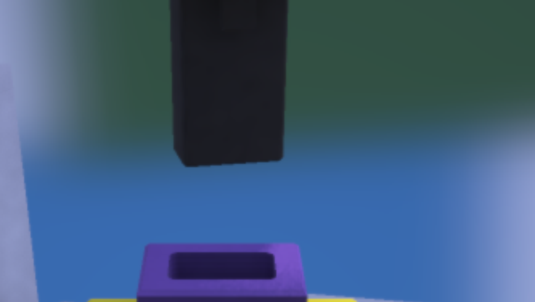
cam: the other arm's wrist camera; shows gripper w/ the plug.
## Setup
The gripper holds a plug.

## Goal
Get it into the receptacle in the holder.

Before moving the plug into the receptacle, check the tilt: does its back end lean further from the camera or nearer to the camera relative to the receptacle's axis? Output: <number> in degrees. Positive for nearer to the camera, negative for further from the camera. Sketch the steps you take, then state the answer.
Leading end at (227, 155)
10 mm back along its center line: (227, 38)
If it were straight, that would be at (227, 38)
The difference has a component of 0.0 px nearer to the camera
At about 2.41 px/mm, that's 0.0 / 2.41 = 0.0 mm
Its back end leans asin(0.0 / 10) = 0° that way
=> 0

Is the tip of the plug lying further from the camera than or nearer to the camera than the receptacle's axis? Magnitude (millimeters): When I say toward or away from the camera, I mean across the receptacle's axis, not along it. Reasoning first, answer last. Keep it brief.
Leading end at (227, 155), receptacle at (221, 265)
Gap along the axis ≈ 8.8 mm
Pushed straight in, it lands at (227, 247)
Its miss has a component of 17.9 px further from the camera
Scale that way ≈ 4.28 px/mm
Offset = 17.9 / 4.28 = 4.2 mm
=> further, 4.2 mm

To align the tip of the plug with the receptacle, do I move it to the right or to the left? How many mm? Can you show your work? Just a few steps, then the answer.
Leading end at (227, 155), receptacle at (221, 265)
Gap along the axis ≈ 8.8 mm
Pushed straight in, it lands at (227, 247)
Its miss has a component of 5.3 px to the right
Scale that way ≈ 10.88 px/mm
Offset = 5.3 / 10.88 = 0.5 mm
=> left, 0.5 mm

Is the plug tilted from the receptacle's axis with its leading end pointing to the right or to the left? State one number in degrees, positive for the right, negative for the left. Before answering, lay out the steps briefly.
Leading end at (227, 155)
10 mm back along its center line: (227, 38)
If it were straight, that would be at (227, 38)
The difference has a component of 0.0 px to the left
At about 11.93 px/mm, that's 0.0 / 11.93 = 0.0 mm
Its back end leans asin(0.0 / 10) = 0° that way
=> 0

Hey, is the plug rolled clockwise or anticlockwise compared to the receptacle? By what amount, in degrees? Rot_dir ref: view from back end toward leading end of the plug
anticlockwise, 12°
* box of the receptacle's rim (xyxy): [166, 252, 277, 279]
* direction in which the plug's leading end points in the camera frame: [0.00, 0.86, 0.52]
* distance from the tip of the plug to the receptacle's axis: 4.2 mm
